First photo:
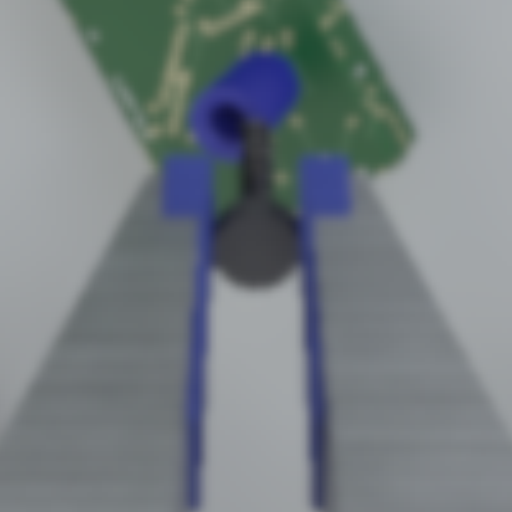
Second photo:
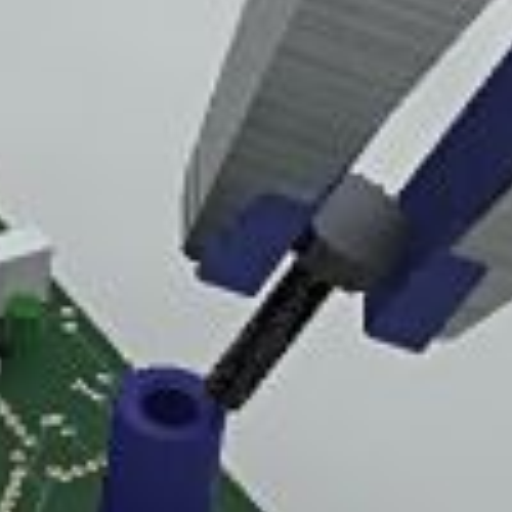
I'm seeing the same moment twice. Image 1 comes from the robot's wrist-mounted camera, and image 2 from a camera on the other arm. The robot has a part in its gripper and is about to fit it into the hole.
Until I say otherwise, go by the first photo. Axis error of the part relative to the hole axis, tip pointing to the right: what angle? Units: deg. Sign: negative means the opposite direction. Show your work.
Tip at (256, 132)
20 mm back along its center line: (256, 231)
If it were straight, that would be at (198, 197)
The difference has a component of 54.4 px to the right
At about 8.98 px/mm, that's 54.4 / 8.98 = 6.1 mm
Its tail end leans asin(6.1 / 20) = 18° that way, so its tip points to the left
Answer: -18

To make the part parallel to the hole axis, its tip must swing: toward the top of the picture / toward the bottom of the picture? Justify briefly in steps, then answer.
Tip at (256, 132)
20 mm back along its center line: (256, 231)
If it were straight, that would be at (198, 197)
The difference has a component of 31.9 px toward the bottom of the picture
At about 8.79 px/mm, that's 31.9 / 8.79 = 3.6 mm
Its tail end leans asin(3.6 / 20) = 10° that way, so its tip points toward the top of the picture
Answer: Down

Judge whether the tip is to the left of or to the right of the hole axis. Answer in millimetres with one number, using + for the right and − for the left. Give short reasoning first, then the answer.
Tip at (256, 132), hole at (226, 124)
Gap along the axis ≈ 1.4 mm
Pushed straight in, it lands at (259, 127)
Its miss has a component of 33.5 px to the right
Scale that way ≈ 7.9 px/mm
Offset = 33.5 / 7.9 = 4.2 mm
Answer: 4.2

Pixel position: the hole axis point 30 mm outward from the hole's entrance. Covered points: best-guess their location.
(129, 225)

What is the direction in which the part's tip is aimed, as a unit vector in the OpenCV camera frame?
[0.00, -0.38, 0.93]

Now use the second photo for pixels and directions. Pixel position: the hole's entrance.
(170, 403)

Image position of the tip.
(223, 393)

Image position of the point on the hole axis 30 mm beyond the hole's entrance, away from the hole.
(216, 108)

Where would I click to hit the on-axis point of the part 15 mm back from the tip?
(305, 285)

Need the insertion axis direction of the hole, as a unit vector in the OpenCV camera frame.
[-0.06, 0.81, 0.58]

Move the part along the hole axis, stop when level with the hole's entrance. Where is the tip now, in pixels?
(221, 406)
